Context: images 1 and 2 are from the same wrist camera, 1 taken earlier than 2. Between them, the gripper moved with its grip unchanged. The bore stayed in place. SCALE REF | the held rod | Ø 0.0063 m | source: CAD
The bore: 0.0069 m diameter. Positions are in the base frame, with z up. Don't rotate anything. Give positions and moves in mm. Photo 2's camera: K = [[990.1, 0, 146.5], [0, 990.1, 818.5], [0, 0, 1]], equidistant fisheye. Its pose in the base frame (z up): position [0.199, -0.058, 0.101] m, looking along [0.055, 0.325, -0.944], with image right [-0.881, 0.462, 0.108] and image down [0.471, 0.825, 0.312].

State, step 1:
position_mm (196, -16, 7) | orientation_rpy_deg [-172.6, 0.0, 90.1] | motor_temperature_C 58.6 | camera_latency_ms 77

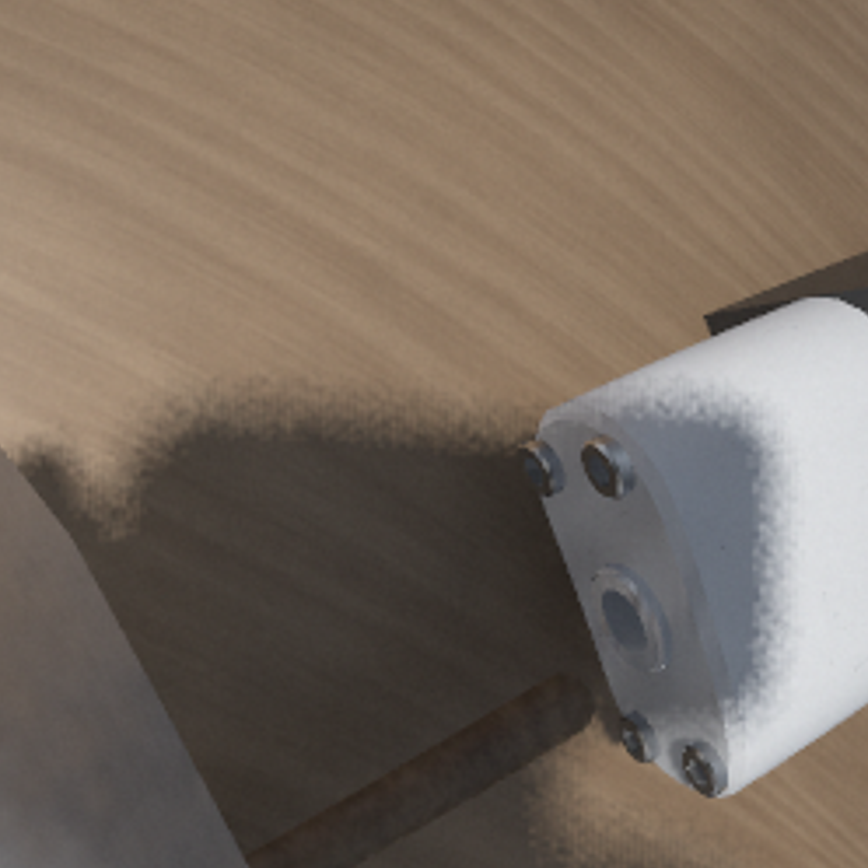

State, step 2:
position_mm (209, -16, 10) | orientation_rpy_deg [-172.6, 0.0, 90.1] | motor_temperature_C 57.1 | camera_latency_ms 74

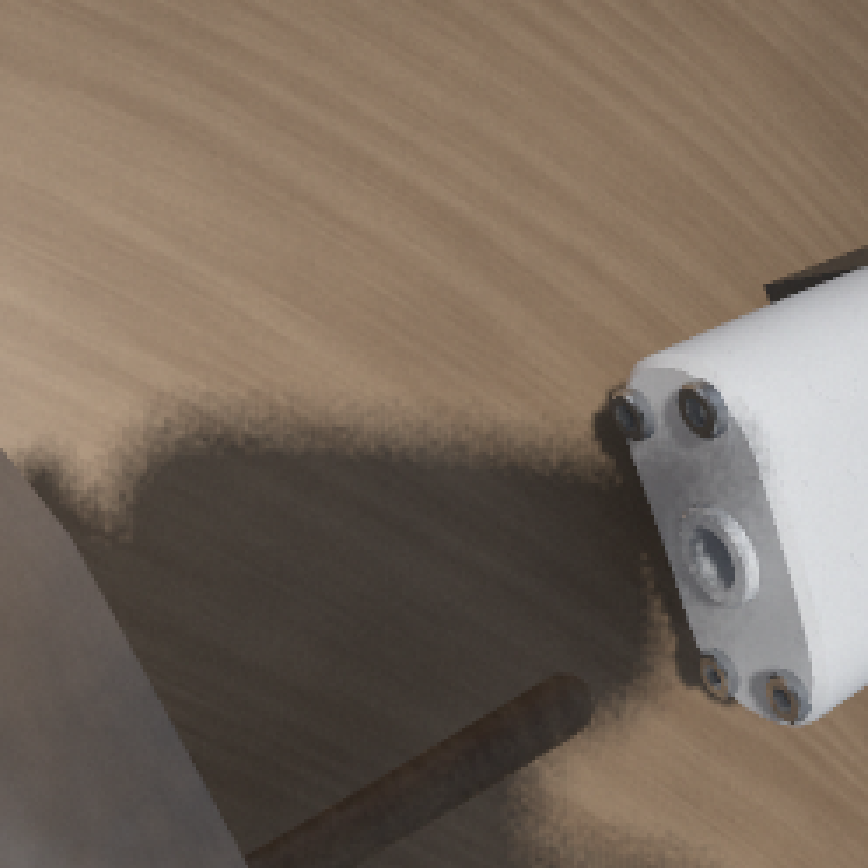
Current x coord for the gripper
209 mm
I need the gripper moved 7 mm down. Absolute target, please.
(209, -16, 3)
